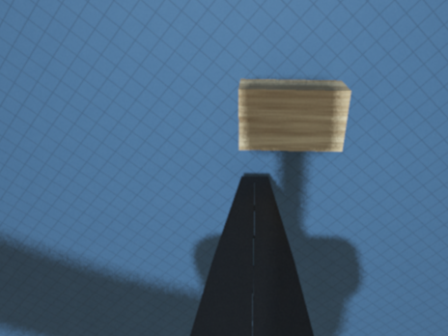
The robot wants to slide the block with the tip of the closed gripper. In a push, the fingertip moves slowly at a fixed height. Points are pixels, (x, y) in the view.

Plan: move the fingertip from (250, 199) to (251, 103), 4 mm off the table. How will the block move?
It slides, and turns clockwise by about 45° (seen from above).
